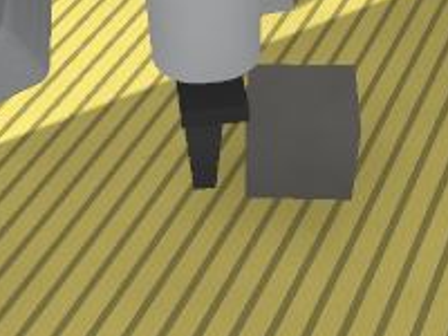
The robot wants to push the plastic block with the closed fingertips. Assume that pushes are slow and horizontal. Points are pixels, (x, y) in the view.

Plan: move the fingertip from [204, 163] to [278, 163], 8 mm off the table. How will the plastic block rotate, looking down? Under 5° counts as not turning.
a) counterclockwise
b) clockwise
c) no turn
a

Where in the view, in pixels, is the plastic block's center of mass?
[299, 132]
